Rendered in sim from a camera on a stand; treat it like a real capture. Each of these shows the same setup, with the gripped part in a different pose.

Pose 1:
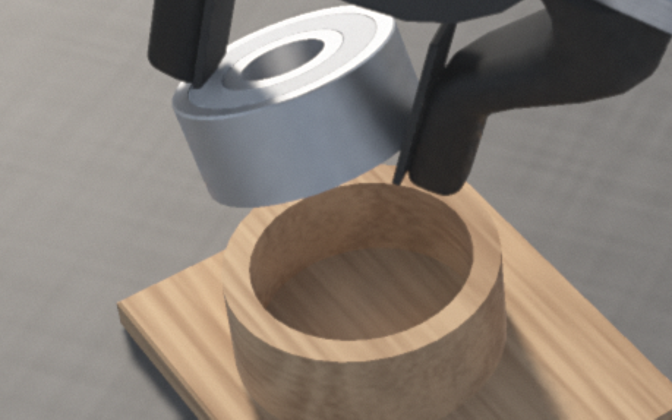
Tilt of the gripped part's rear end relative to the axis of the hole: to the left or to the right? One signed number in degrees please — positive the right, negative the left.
-14

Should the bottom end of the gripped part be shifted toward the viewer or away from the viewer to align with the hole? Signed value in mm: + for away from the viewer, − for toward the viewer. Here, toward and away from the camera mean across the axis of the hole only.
7

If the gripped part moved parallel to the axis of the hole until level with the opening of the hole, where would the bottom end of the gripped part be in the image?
[338, 297]

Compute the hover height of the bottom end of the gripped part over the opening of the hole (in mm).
27

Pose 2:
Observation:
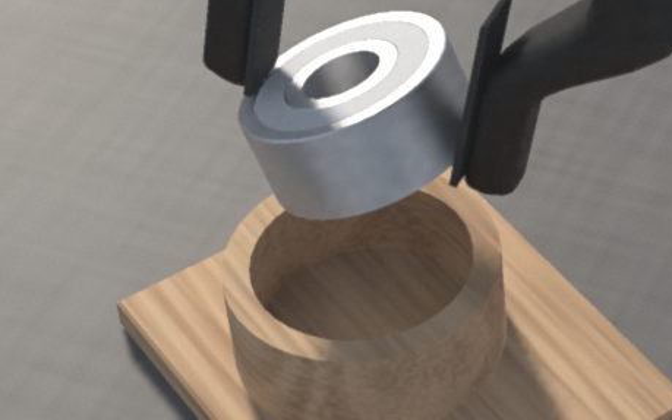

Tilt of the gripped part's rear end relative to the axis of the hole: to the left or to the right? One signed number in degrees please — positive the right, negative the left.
-16

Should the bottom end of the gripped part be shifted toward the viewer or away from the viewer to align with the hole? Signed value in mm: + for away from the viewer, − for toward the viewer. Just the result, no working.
-6

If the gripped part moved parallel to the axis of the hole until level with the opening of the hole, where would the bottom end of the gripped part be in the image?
[386, 225]

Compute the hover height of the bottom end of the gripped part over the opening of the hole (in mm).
14

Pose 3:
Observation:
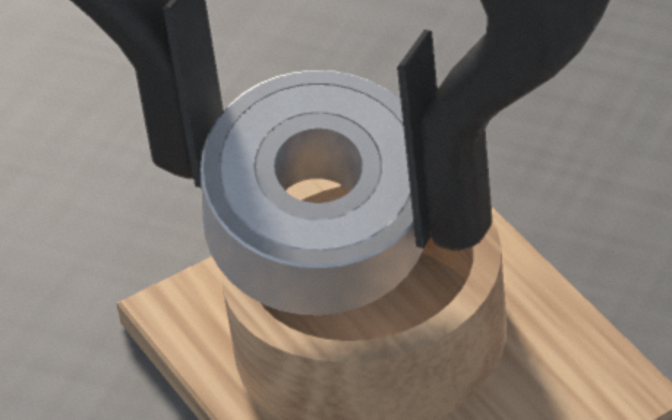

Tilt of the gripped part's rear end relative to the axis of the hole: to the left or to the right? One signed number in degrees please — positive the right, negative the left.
5

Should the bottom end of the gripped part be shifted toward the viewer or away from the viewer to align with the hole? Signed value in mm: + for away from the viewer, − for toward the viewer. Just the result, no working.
2

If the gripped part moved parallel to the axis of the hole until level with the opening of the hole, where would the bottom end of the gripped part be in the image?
[325, 275]

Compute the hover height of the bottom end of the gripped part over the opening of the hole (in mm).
11
